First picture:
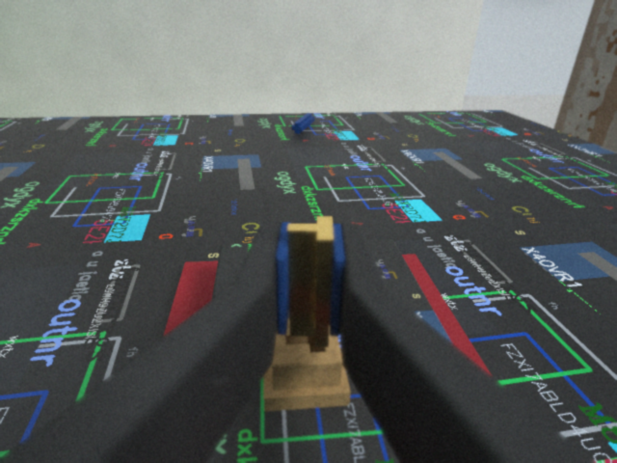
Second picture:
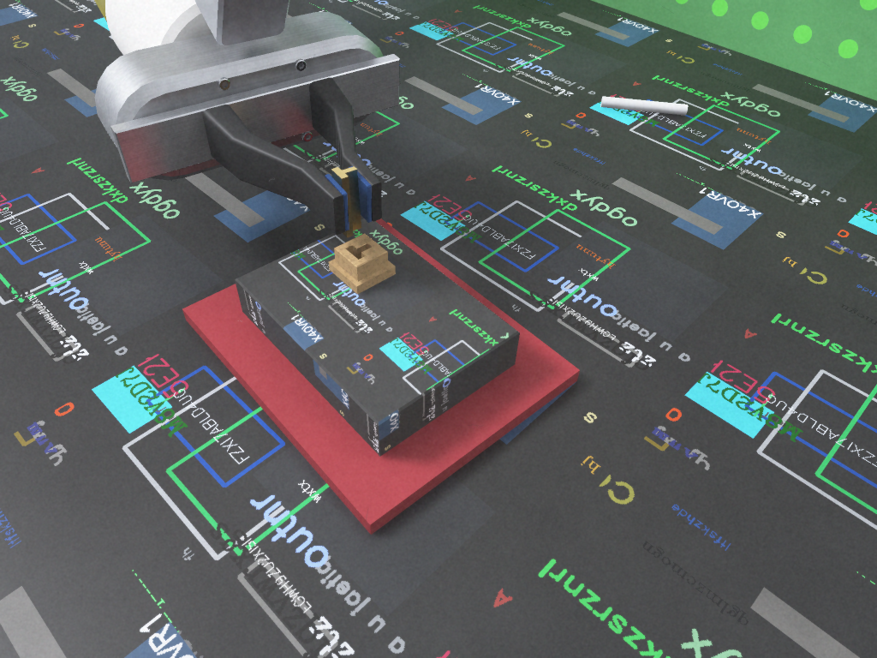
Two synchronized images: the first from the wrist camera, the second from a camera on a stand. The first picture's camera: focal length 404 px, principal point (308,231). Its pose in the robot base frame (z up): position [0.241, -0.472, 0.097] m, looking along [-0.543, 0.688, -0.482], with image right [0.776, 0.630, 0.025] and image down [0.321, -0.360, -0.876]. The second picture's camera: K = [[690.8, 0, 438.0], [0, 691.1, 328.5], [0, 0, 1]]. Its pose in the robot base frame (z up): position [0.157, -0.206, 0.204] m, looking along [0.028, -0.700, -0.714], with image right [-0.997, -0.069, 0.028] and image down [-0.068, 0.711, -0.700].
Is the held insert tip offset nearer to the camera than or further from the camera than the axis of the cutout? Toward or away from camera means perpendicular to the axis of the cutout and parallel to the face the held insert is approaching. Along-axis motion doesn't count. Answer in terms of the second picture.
Further

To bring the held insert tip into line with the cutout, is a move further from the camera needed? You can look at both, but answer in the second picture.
No

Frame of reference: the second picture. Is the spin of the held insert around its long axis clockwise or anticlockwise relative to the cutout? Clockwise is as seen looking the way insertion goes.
Clockwise

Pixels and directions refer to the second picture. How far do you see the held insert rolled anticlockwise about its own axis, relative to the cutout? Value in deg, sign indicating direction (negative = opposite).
-7.0

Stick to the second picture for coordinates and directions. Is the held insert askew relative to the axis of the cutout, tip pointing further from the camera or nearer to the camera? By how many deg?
Nearer, 2.9°
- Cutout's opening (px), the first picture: (304,338)
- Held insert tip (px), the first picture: (309,332)
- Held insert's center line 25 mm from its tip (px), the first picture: (310,231)
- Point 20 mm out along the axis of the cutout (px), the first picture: (306,266)
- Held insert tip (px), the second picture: (351,229)
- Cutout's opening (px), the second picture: (360,249)
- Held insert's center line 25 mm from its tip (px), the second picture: (346,173)
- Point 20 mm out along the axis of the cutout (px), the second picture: (358,207)
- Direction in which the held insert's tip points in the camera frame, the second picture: [-0.01, 0.73, 0.68]
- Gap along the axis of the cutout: 6.7 mm
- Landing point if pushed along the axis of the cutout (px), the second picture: (352,243)
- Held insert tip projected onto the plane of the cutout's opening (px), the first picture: (308,355)

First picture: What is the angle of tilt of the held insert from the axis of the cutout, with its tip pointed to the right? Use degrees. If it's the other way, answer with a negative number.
0.9
